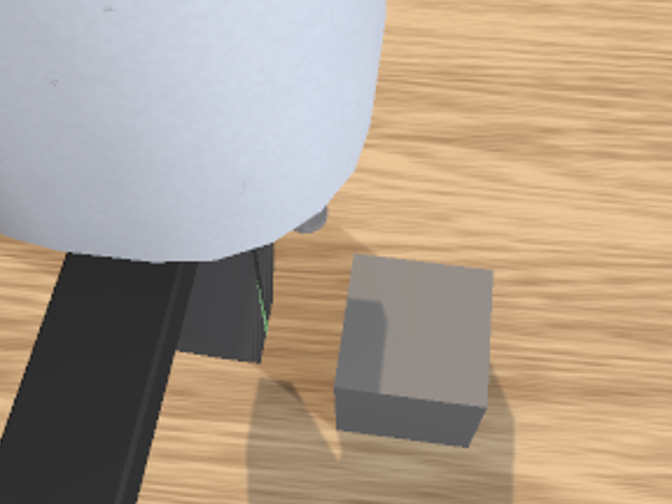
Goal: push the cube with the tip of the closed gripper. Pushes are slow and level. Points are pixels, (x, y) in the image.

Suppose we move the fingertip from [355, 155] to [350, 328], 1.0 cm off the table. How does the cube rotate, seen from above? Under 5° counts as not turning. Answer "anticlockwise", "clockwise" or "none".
anticlockwise
